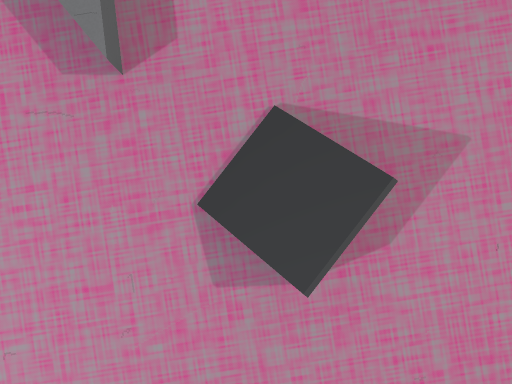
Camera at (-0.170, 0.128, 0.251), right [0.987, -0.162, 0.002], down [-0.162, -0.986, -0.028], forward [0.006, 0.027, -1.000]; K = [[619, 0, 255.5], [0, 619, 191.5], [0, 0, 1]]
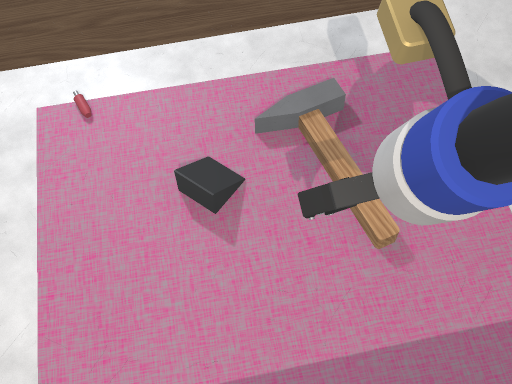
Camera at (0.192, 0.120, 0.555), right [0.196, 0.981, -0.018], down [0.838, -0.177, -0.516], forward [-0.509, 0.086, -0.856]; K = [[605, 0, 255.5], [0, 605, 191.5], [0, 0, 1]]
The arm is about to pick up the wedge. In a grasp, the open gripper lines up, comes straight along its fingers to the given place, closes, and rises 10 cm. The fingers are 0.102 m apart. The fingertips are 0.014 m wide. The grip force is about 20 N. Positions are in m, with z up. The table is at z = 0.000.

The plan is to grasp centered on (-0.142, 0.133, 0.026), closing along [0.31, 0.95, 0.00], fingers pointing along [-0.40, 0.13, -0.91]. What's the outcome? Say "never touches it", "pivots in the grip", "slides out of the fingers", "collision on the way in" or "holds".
holds
